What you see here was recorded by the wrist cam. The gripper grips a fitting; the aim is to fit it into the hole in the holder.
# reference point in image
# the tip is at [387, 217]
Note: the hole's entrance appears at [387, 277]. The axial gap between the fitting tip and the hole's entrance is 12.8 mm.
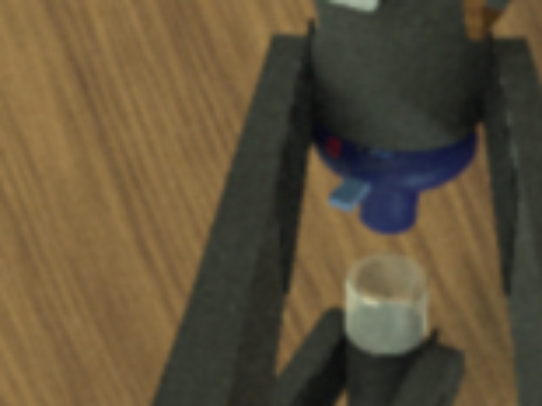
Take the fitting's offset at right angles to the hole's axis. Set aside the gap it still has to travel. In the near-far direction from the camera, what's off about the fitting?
It's too near the camera.

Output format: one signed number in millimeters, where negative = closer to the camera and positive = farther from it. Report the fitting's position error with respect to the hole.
-1.7
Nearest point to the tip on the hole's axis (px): [389, 210]

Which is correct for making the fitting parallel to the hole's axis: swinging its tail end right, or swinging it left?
Left

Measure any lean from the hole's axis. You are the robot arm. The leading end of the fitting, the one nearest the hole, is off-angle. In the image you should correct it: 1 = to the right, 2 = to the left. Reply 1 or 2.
1

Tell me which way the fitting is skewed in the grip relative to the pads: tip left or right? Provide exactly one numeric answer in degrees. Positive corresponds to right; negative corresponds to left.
-3

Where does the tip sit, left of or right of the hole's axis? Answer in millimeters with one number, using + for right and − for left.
-0.2
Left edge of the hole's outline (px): [357, 276]
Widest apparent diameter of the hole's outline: 60 px
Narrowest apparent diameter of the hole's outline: 38 px

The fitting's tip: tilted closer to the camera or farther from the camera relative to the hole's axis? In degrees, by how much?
0°
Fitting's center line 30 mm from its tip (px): [402, 28]
